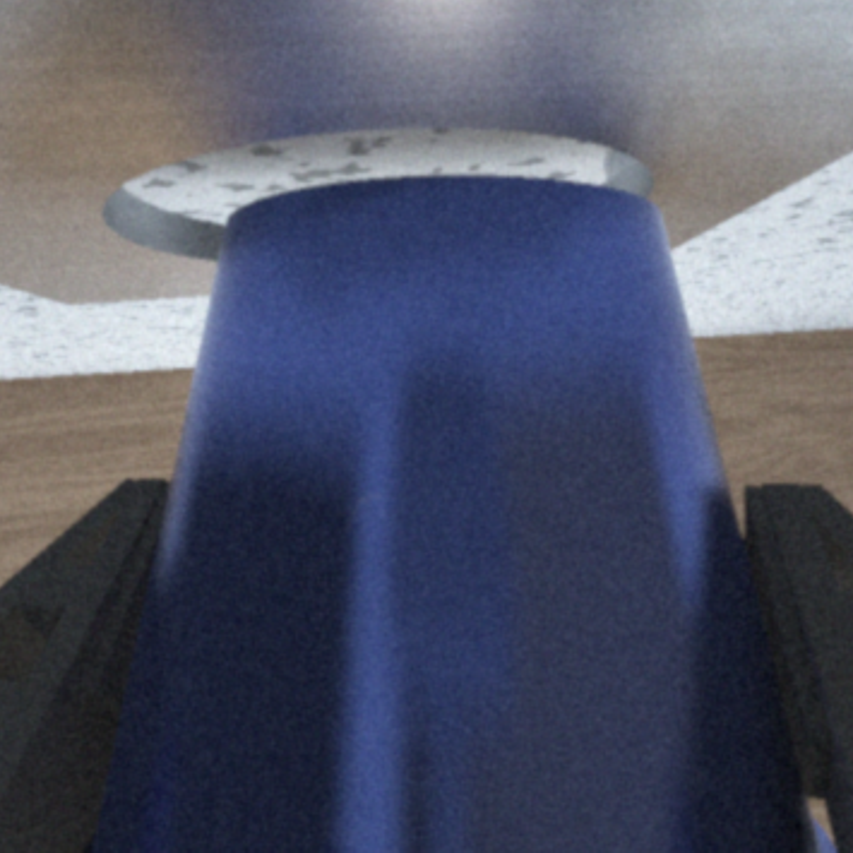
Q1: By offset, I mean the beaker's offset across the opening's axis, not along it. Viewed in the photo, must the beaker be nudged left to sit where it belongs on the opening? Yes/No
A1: Yes
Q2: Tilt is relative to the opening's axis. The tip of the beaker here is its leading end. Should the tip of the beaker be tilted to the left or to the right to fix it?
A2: The tip should be tilted to the left.
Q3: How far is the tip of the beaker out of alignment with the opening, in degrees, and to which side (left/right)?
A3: 3 degrees, right
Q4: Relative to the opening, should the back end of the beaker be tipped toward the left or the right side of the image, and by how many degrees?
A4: Toward the right side, 3 degrees
